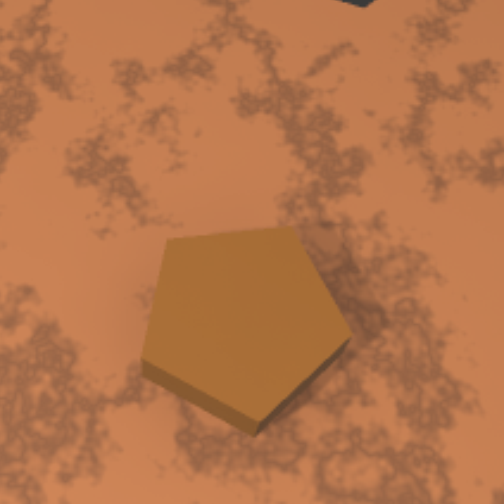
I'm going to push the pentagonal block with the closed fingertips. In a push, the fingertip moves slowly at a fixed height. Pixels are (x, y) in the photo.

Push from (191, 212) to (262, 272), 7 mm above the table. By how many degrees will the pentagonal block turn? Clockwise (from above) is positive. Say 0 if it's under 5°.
24
